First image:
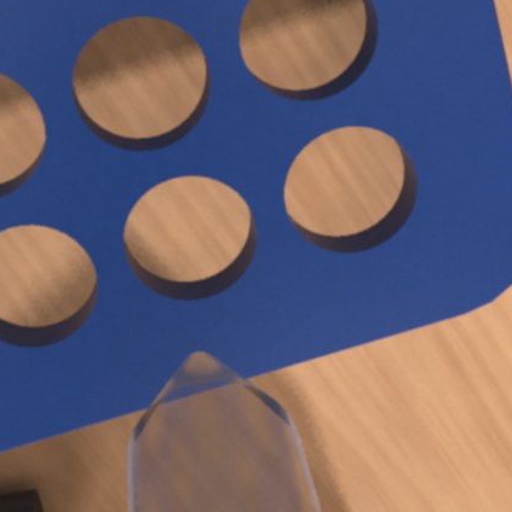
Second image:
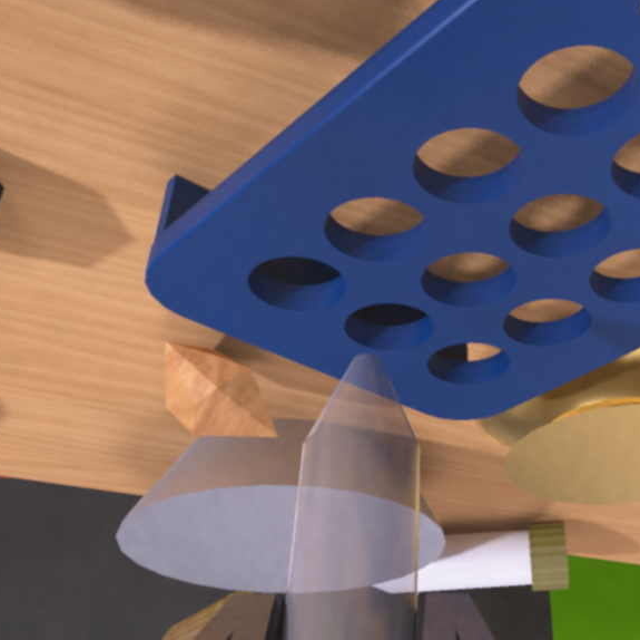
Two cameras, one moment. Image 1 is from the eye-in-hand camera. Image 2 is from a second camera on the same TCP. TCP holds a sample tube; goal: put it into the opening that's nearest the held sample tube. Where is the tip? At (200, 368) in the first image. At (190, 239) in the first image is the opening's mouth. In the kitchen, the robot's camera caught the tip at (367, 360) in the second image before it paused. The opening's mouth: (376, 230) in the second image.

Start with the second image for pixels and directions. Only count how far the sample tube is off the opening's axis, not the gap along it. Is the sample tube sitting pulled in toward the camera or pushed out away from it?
Pulled in toward the camera, 3.2 mm.

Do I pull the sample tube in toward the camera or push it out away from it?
Push it out away from the camera, 3.2 mm.

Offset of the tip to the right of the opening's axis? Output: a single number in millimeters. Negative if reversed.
-0.5

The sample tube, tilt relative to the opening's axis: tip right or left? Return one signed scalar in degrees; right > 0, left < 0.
1

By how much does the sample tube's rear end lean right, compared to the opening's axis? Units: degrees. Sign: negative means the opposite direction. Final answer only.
-1

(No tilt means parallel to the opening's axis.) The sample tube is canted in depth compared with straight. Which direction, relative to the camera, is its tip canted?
Away from the camera

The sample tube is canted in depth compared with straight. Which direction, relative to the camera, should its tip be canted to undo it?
Toward the camera
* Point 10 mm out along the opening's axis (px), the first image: (198, 274)
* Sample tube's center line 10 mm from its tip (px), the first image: (210, 432)
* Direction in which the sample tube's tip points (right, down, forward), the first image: [-0.03, -0.28, 0.96]
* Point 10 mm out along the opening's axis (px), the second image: (374, 284)
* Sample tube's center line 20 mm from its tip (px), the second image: (358, 501)
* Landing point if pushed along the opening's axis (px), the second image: (373, 218)
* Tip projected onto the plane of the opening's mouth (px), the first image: (179, 261)

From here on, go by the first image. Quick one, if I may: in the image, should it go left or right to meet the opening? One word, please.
right
